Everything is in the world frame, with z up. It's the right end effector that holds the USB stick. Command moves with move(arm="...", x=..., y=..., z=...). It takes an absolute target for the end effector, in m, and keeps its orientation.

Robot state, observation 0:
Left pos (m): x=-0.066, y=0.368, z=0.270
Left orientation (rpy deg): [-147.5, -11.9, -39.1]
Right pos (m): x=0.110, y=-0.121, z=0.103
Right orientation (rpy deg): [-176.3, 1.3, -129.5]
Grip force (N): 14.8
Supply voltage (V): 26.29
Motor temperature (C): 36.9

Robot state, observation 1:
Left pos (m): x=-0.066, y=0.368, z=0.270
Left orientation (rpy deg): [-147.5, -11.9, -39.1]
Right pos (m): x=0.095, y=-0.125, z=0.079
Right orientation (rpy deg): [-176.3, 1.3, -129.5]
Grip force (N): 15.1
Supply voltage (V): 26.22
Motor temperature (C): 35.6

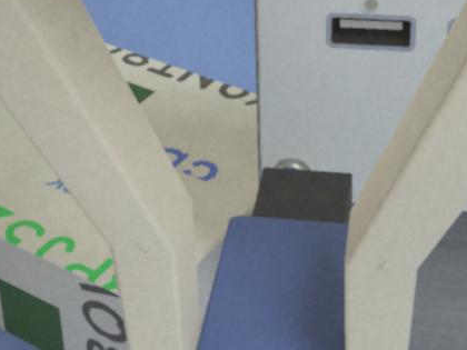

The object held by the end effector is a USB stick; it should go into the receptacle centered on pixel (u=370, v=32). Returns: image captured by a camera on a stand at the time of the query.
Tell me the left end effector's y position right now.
0.368

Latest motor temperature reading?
35.6 C
